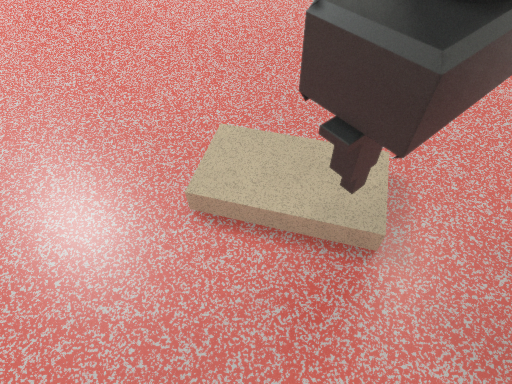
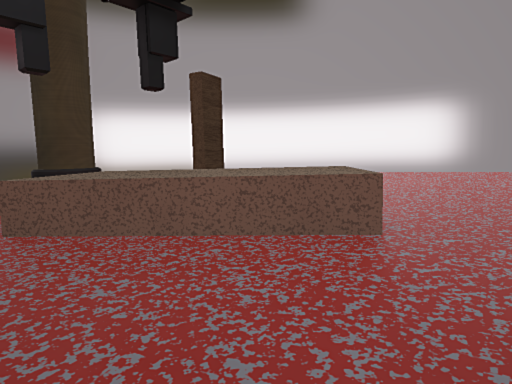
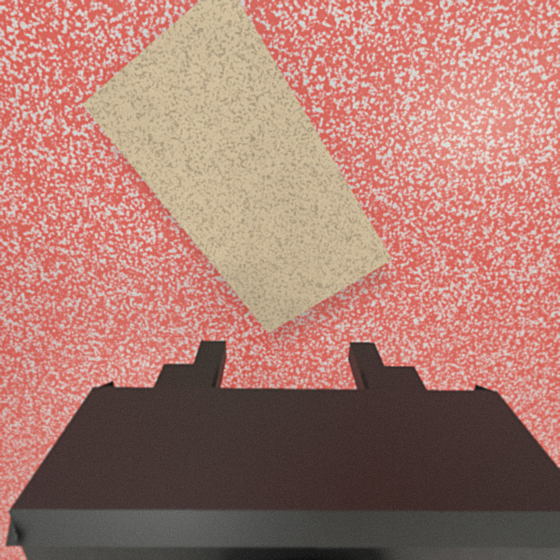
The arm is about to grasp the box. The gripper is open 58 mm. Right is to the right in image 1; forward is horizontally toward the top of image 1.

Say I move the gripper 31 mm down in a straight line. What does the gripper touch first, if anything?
Nothing
